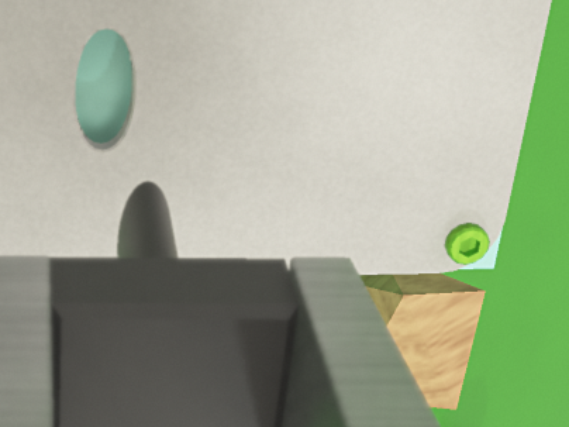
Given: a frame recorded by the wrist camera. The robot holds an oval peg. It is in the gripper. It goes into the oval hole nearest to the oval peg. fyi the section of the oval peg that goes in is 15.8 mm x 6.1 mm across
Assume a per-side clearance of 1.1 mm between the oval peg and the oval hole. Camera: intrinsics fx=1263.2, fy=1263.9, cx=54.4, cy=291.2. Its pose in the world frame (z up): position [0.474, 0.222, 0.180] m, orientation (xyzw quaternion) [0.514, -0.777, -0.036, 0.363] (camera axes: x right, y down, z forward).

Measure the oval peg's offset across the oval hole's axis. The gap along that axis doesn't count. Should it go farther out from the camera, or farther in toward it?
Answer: Farther in toward the camera, 3 mm.
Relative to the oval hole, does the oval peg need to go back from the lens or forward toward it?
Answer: Forward toward the lens, 3 mm.
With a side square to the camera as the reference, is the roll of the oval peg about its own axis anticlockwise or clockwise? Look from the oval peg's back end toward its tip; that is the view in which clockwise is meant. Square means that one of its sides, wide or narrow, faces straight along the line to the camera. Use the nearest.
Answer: clockwise
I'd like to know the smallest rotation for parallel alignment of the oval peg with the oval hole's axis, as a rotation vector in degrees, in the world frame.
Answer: [3, 2, -1]
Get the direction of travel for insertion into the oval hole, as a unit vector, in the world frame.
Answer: [-0.12, -0.46, -0.88]
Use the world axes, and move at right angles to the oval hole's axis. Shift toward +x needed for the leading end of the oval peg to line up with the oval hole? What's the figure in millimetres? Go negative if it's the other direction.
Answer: 3
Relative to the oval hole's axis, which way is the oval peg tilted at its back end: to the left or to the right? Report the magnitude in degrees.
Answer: left, 3°
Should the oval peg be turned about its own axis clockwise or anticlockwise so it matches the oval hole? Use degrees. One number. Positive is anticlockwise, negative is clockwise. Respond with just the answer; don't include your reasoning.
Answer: 0
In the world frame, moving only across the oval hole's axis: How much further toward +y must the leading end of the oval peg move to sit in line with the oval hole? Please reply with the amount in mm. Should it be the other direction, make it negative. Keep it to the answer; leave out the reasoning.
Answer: 0
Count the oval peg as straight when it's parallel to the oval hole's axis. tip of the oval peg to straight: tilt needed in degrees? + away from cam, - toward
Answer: +2°
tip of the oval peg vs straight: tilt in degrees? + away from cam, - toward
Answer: -2°
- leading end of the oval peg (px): x=144, y=243
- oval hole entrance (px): x=104, y=91
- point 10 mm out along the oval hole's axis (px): x=111, y=118
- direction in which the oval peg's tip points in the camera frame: [-0.01, -0.54, 0.84]
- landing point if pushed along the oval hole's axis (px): x=109, y=108
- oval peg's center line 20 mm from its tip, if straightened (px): x=168, y=336
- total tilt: 4°
